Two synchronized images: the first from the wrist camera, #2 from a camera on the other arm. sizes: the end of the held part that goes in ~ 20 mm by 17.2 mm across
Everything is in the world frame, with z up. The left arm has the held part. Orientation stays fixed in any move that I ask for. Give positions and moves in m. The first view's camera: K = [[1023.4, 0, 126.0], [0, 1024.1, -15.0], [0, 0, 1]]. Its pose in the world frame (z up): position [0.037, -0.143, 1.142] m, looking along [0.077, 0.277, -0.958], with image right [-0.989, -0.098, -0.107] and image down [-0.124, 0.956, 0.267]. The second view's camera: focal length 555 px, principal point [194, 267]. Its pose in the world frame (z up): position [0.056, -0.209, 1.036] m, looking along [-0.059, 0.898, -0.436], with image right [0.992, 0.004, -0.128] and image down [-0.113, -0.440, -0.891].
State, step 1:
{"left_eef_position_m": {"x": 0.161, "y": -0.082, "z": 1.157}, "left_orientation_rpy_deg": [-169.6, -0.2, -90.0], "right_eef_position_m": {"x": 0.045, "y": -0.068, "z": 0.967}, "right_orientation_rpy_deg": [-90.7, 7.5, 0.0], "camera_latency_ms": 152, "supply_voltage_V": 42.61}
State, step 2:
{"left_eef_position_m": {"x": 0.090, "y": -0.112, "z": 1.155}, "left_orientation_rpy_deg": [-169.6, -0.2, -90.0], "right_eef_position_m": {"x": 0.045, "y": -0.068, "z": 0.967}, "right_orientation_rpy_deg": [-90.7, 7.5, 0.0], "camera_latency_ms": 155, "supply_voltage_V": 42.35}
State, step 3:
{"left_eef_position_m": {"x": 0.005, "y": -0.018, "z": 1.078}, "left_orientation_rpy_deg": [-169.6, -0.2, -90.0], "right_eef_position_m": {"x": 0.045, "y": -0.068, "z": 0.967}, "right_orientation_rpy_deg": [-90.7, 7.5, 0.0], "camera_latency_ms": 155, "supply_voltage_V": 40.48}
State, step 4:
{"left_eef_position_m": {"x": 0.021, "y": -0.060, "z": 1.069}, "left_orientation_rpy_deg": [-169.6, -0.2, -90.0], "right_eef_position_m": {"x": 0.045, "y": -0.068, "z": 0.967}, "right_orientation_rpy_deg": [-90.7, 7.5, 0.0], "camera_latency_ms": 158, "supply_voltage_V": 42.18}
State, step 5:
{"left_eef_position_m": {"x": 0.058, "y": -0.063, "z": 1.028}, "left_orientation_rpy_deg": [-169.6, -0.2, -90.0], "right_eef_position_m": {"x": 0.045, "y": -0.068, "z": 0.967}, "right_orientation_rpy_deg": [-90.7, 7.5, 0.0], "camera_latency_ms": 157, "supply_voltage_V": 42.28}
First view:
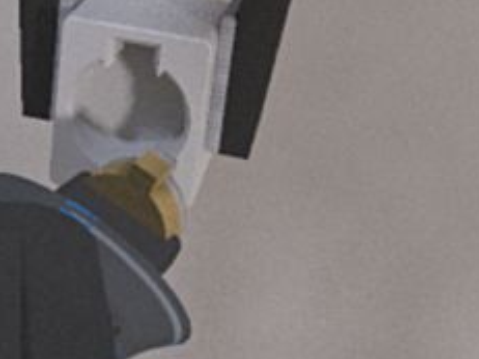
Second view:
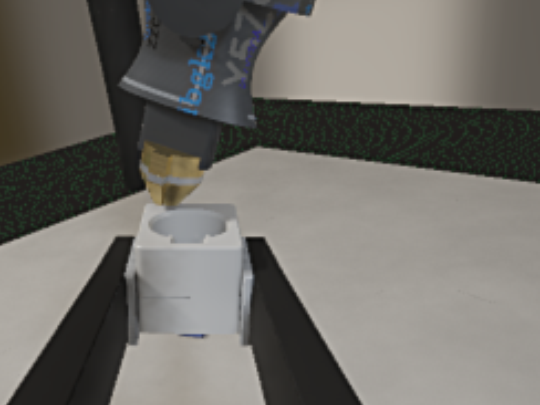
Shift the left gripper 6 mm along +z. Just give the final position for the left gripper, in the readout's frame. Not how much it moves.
{"x": 0.058, "y": -0.063, "z": 1.034}
